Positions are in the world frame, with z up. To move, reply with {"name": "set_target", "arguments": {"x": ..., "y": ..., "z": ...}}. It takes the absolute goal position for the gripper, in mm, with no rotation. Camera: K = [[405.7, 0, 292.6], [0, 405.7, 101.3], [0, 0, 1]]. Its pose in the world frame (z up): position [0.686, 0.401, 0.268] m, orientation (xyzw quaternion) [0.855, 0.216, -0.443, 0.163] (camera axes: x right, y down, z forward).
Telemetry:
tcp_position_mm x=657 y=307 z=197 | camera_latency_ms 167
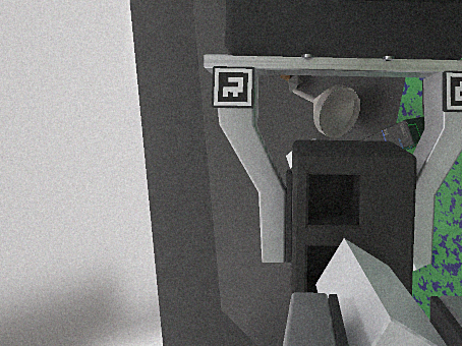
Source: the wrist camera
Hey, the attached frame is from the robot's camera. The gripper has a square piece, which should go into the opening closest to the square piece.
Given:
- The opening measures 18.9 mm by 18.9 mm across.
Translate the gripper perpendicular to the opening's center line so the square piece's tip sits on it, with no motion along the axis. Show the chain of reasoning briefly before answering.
Now at x=657 y=307 z=197
Move by x=-1 y=-4 z=5
x: 657 - 1 = 656
y: 307 - 4 = 303
z: 197 + 5 = 202
=> {"name": "set_target", "arguments": {"x": 656, "y": 303, "z": 202}}
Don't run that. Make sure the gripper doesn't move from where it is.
{"name": "set_target", "arguments": {"x": 657, "y": 307, "z": 197}}
